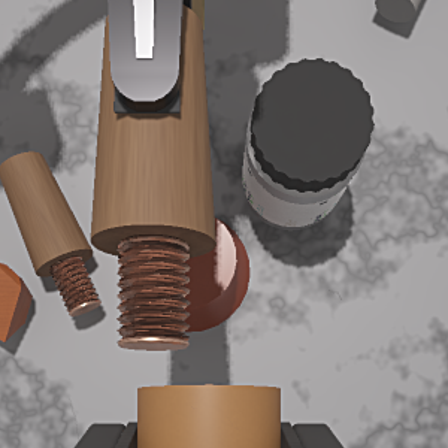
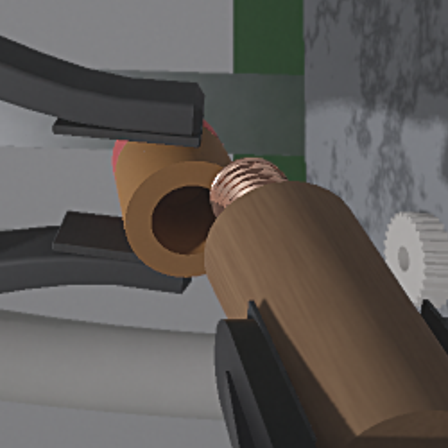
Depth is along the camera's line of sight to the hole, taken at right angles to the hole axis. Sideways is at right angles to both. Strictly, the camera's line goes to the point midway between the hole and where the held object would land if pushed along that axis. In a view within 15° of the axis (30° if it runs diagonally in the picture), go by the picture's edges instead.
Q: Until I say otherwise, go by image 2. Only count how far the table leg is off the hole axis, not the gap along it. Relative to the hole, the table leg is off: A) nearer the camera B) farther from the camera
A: A
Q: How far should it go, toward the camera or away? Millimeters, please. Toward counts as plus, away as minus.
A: -6.8 mm
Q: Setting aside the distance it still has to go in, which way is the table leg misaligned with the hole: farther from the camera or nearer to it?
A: Nearer
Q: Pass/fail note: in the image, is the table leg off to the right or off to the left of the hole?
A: Off to the right
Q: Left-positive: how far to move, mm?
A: 13.4 mm
